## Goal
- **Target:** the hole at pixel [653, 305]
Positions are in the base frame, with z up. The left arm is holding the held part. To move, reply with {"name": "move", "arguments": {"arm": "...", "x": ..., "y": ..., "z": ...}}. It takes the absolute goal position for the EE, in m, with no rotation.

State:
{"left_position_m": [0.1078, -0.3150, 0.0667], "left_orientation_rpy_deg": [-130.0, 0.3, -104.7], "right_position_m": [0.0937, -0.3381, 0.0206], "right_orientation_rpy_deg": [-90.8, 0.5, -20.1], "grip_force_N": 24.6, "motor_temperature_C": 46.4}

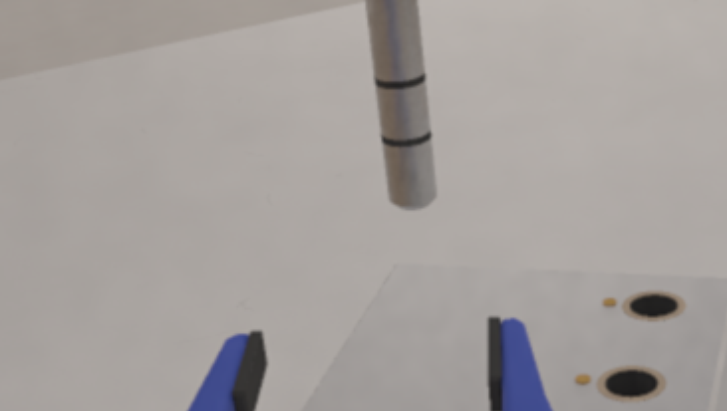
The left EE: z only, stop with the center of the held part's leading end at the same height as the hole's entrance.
{"name": "move", "arguments": {"arm": "left", "x": 0.1078, "y": -0.3150, "z": 0.0466}}
